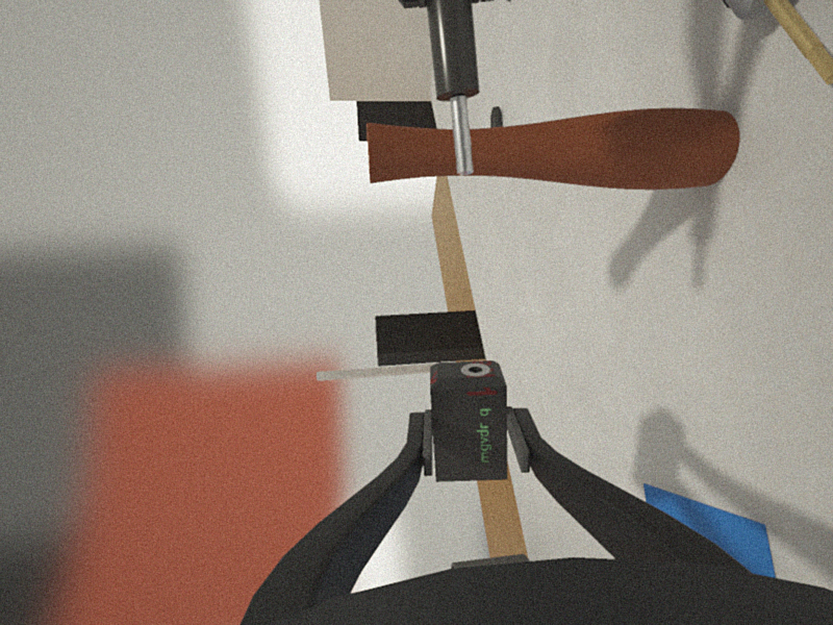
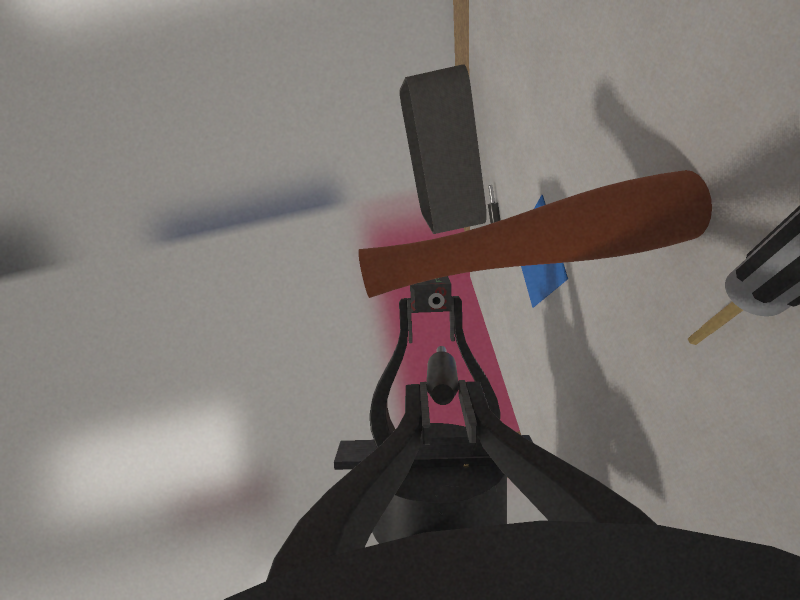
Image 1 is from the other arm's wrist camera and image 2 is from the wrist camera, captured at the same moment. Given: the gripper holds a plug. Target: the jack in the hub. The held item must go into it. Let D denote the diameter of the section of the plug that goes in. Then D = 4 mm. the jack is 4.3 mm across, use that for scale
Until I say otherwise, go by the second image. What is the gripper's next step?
Tilt the plug's back end 2.7 degrees to the right and 5.5 degrees further from the camera, pivoting on its leading end. Shift the plug 2.5 mm to the right and 5.1 mm nearer to the camera. Then slide it straight in.
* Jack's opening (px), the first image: x=475, y=369
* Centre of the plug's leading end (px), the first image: x=465, y=174
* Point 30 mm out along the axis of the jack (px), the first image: x=472, y=270
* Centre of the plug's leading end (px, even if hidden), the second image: x=441, y=350
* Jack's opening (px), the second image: x=436, y=300
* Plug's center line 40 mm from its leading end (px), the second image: x=442, y=388
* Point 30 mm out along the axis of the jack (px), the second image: x=440, y=317
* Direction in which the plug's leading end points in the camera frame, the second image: [0.09, -0.18, 0.98]
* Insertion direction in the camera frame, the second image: [0.02, -0.26, 0.96]
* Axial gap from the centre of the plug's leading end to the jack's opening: 55.5 mm
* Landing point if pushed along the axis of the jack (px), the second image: x=433, y=310
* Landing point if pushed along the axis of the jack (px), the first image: x=471, y=378
